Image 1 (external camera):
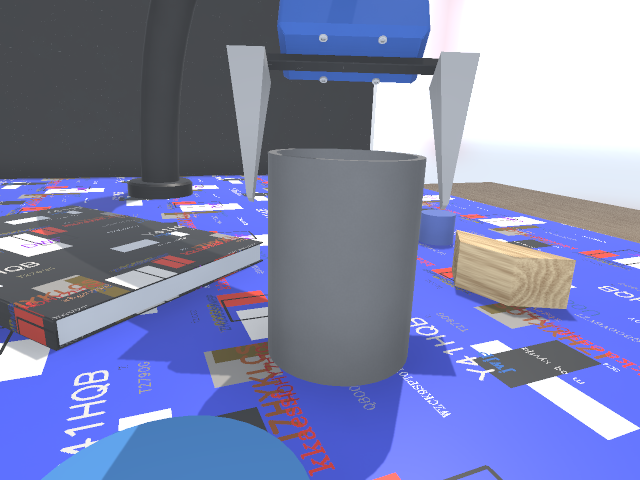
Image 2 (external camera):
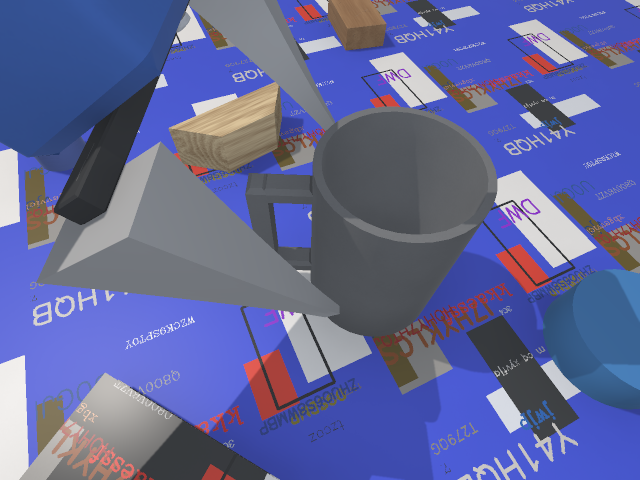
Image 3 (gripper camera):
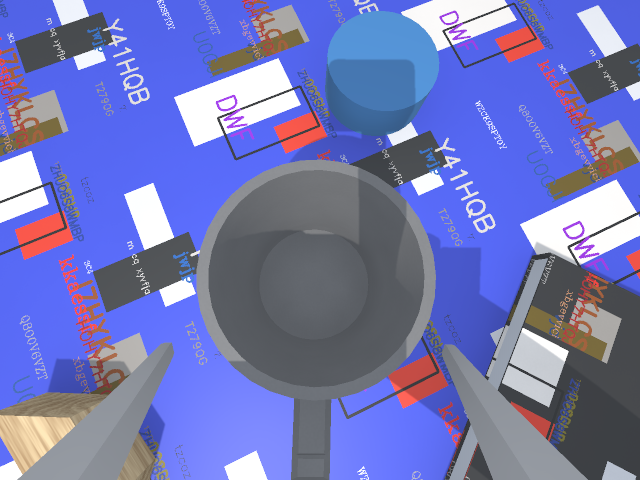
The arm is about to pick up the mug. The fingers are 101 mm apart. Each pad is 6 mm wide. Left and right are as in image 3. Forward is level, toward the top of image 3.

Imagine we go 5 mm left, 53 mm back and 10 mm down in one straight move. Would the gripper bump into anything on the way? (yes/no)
no
